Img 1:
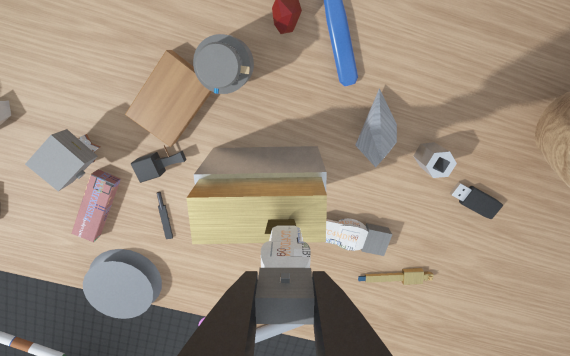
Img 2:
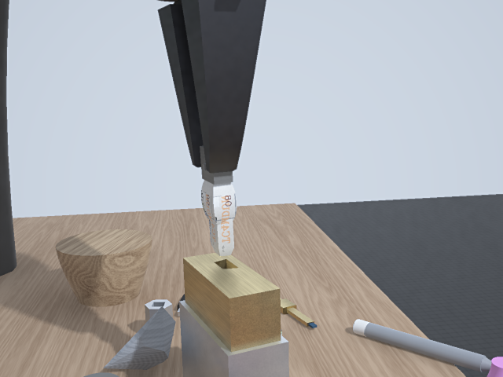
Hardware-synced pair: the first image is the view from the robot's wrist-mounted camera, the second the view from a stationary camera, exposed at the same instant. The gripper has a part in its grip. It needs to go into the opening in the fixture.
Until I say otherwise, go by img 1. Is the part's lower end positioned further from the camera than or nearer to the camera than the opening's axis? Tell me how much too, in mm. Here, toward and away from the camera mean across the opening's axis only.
1 mm nearer

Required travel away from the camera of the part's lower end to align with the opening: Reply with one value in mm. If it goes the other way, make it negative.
+1

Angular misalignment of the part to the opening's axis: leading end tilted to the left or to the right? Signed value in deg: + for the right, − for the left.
+1

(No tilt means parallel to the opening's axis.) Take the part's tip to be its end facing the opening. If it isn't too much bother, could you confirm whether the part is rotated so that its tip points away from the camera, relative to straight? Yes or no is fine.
Yes

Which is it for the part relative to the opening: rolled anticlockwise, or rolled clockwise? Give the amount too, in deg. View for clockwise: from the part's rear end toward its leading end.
1 deg clockwise

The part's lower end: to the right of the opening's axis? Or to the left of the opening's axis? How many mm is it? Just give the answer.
3 mm right

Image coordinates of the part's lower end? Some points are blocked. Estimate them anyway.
(286, 230)

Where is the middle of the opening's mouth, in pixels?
(281, 226)

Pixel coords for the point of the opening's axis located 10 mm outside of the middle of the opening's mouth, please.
(281, 235)

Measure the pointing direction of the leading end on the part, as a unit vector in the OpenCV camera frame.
[0.01, -0.31, 0.95]

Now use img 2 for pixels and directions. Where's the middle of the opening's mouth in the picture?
(225, 264)

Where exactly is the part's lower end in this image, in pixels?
(222, 253)

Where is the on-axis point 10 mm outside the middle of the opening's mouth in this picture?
(224, 248)

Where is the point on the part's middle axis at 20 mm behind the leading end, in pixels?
(220, 222)

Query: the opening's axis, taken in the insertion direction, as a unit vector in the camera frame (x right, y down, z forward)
[0.02, 0.98, 0.19]

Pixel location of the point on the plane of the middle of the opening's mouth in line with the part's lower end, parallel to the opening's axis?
(222, 263)

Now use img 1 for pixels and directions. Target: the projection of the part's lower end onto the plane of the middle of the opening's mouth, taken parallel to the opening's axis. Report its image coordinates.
(286, 225)

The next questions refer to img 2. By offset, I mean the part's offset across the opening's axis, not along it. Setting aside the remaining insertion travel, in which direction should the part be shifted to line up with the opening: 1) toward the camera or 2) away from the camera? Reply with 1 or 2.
1

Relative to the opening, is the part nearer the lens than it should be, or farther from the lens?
Farther

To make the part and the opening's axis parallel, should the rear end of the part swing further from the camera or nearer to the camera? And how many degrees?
1 deg further

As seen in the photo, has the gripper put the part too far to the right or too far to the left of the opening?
It has put it too far to the left.

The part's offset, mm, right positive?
-2 mm
